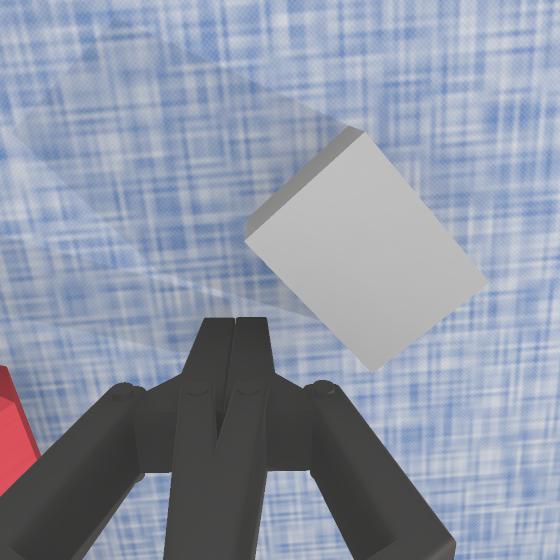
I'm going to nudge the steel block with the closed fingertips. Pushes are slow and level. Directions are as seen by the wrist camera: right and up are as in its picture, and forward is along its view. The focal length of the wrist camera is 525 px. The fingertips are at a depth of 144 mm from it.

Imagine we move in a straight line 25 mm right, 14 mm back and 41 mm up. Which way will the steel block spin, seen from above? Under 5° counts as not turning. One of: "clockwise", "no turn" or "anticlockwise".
clockwise

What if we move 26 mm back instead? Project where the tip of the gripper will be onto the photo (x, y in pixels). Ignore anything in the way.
(226, 356)
